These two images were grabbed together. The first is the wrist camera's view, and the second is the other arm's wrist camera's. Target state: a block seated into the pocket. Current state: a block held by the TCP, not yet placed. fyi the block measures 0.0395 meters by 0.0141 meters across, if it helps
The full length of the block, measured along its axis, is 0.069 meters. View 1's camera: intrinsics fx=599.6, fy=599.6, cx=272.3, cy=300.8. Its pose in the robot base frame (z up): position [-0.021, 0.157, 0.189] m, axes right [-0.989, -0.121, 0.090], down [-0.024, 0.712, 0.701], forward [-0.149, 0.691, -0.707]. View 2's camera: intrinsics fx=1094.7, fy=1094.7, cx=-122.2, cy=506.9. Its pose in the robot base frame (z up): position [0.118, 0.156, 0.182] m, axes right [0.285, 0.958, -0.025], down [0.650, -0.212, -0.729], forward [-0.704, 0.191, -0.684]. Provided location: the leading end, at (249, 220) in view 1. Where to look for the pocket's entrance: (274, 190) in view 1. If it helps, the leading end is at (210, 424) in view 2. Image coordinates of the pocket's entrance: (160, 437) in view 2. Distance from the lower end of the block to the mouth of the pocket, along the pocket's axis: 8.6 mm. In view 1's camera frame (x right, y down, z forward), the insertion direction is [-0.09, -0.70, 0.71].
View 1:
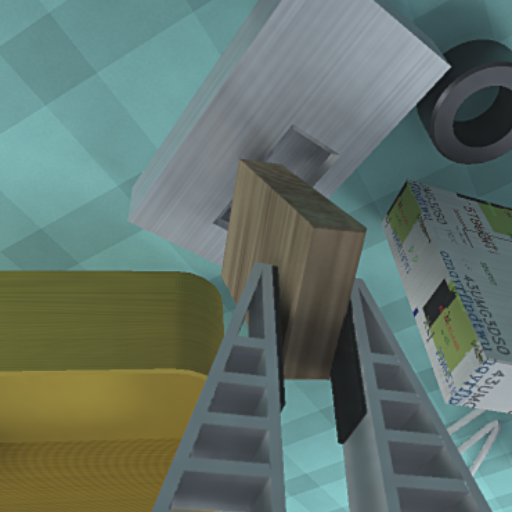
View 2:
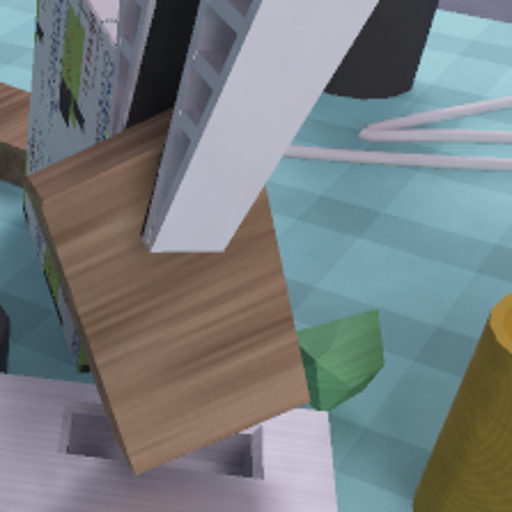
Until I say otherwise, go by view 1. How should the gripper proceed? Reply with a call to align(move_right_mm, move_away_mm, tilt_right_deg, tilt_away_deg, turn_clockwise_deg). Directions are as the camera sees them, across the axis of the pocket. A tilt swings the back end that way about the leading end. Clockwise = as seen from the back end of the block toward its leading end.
align(9.5, -4.5, -13, 18, 23)
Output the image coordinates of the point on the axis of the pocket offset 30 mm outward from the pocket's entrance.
(283, 247)
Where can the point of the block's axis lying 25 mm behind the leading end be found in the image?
(270, 245)
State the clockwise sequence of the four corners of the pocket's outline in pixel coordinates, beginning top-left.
(293, 131), (332, 157), (257, 241), (220, 221)
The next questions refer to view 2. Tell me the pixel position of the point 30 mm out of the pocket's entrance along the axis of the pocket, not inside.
(182, 328)
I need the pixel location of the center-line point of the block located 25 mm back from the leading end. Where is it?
(184, 333)
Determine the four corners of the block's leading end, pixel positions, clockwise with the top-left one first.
(121, 443), (280, 375), (305, 404), (138, 474)
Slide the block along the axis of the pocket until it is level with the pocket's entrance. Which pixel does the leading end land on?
(203, 454)
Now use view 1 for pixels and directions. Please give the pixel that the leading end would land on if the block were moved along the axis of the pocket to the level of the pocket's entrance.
(248, 205)
